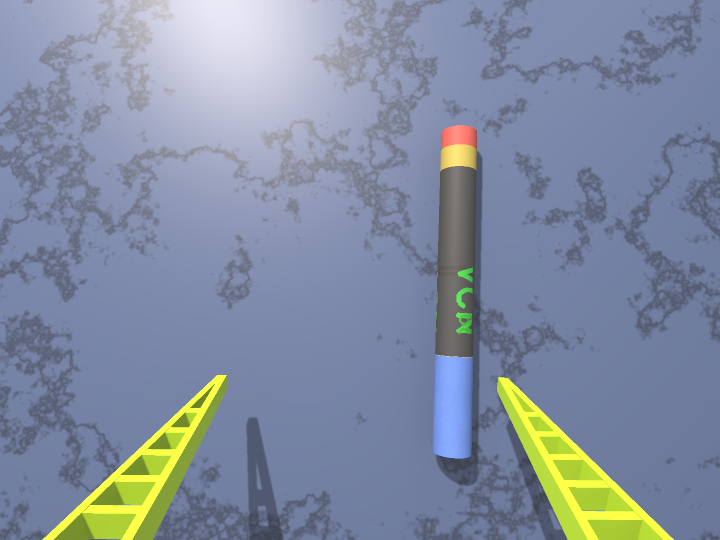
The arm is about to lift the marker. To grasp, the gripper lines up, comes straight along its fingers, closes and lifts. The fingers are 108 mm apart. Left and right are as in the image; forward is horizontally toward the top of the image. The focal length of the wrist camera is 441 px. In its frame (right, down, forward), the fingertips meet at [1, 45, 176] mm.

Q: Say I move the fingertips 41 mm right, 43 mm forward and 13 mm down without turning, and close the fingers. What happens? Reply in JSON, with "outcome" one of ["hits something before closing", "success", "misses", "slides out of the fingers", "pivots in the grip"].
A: {"outcome": "success"}

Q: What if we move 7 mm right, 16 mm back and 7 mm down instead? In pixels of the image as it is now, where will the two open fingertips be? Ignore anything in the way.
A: [248, 418] and [510, 421]

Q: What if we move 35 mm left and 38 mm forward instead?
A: [145, 286] and [408, 289]

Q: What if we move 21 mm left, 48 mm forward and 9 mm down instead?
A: [188, 265] and [437, 267]
